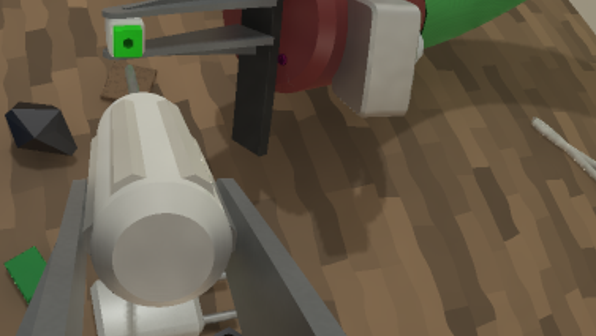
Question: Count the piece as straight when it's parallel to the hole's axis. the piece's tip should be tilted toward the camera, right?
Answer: yes
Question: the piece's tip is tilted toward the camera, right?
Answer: no
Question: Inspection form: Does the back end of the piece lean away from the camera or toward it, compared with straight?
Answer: The back end leans 9° toward the camera.
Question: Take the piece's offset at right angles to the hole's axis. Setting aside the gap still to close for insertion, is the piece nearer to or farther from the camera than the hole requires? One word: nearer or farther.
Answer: farther
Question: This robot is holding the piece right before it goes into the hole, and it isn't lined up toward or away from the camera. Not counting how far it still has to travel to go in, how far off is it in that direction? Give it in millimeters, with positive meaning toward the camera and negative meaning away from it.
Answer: -8 mm
